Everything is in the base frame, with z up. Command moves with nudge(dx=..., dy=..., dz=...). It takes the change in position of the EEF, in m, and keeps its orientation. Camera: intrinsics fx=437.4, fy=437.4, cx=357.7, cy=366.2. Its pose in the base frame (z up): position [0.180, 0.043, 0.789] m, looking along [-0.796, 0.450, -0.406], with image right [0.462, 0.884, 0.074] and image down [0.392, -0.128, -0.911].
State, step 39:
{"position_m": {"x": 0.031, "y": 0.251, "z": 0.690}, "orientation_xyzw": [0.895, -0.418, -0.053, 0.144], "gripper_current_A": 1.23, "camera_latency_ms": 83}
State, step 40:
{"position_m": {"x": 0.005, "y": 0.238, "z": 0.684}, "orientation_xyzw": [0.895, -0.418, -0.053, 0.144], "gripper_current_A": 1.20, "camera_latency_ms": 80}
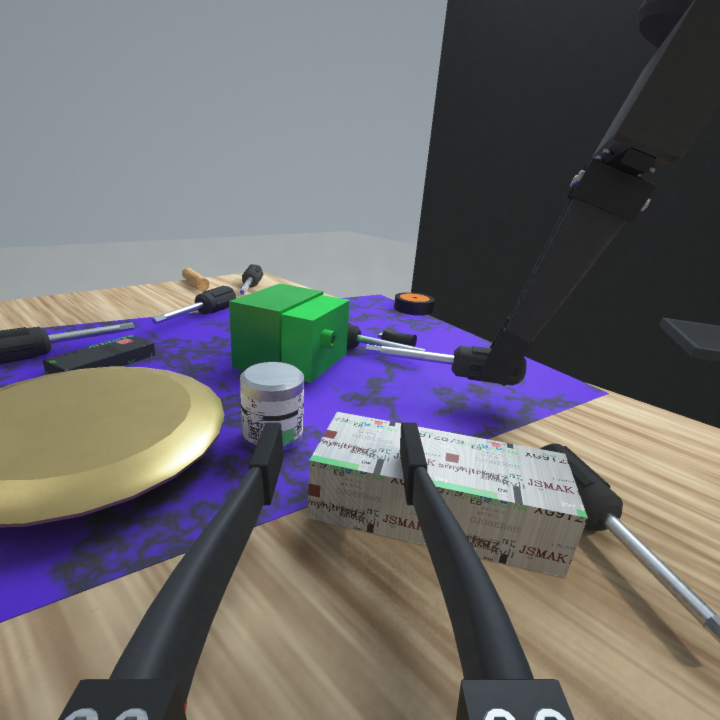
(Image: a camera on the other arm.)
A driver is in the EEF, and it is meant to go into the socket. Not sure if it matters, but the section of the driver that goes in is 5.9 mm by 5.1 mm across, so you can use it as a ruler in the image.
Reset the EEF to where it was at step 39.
nudge(dx=0.026, dy=0.013, dz=0.006)
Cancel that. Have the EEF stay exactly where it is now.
nudge(dx=0.000, dy=0.000, dz=0.000)
